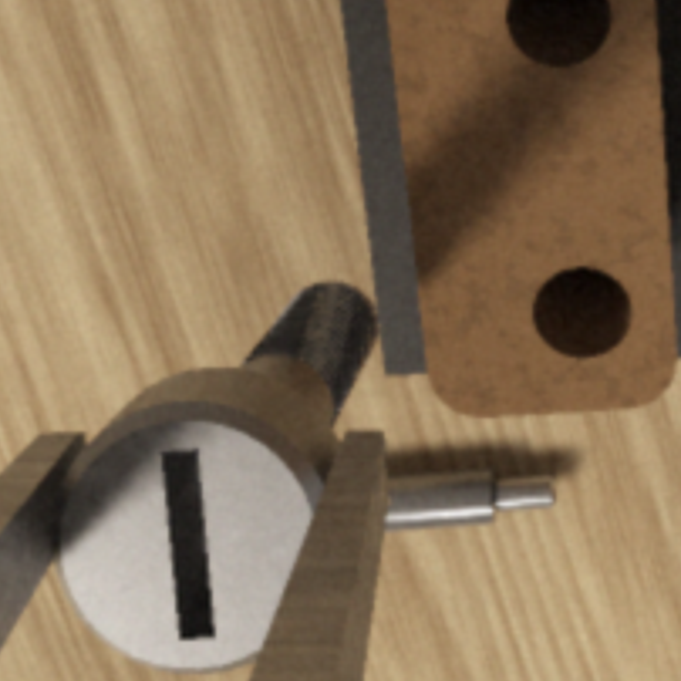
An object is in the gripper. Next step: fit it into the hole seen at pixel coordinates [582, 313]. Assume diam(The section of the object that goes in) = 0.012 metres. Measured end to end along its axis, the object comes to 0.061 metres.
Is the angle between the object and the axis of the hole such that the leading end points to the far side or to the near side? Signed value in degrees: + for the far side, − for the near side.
10
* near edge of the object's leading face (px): x=342, y=281
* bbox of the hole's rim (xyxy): [532, 266, 632, 358]
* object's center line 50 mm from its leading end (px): x=225, y=488
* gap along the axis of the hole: 8 mm
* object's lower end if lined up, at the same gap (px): x=581, y=340
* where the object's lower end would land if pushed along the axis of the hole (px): x=343, y=298
